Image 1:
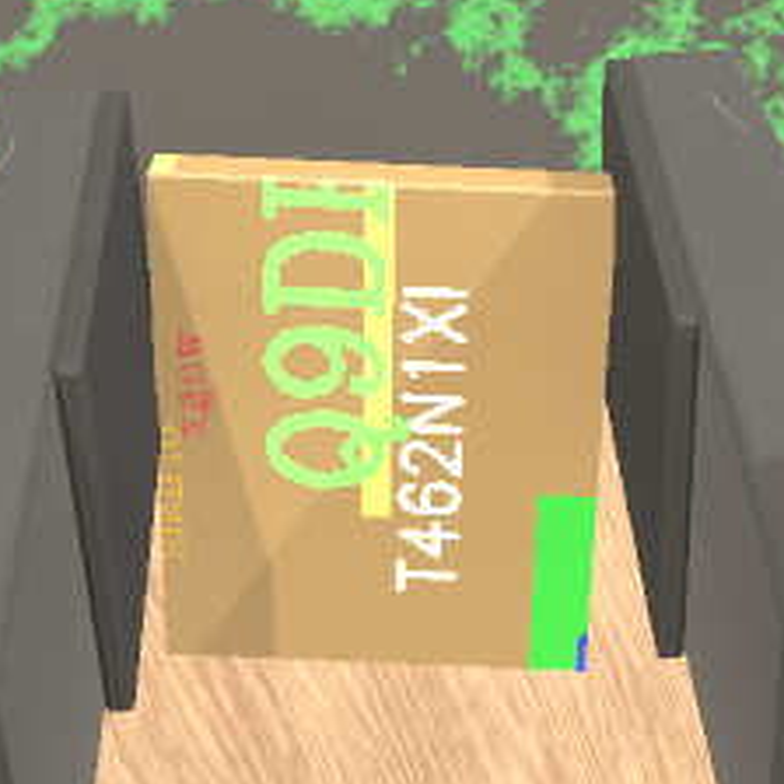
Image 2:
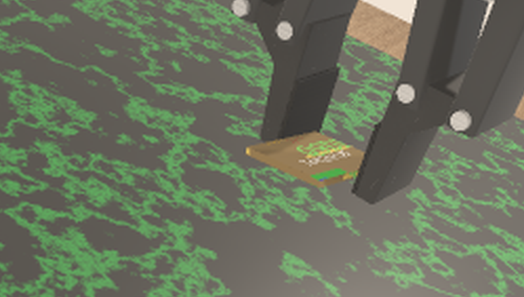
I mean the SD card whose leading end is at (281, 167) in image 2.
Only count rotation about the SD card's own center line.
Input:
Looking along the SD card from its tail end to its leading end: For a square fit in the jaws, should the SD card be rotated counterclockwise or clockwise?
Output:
counterclockwise
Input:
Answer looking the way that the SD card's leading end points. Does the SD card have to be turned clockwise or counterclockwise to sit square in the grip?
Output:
counterclockwise
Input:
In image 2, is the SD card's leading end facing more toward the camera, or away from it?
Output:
toward
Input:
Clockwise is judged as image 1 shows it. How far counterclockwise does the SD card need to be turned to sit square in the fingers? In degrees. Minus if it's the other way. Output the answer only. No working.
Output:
7
